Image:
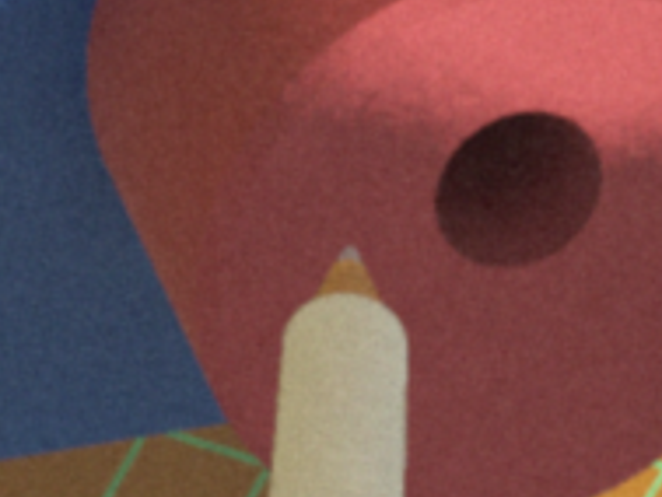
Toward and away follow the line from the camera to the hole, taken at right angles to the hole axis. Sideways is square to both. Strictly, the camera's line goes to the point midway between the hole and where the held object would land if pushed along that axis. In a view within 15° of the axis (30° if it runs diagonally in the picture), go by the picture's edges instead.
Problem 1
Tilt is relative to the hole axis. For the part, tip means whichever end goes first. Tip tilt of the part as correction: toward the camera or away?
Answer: As correction, the tip should be tilted 9.2° toward the camera.

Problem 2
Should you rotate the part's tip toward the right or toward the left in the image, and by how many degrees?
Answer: Toward the left, 15.7°

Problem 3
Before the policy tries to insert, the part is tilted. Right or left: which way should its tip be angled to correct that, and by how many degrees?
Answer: Left, 15.7 degrees

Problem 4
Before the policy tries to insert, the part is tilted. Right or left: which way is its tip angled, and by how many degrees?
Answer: Right, 15.7 degrees

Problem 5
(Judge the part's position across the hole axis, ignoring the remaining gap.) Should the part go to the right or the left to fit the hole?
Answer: It should go to the right.

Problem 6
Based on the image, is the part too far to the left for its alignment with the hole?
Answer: Yes

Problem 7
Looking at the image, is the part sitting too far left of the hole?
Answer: Yes
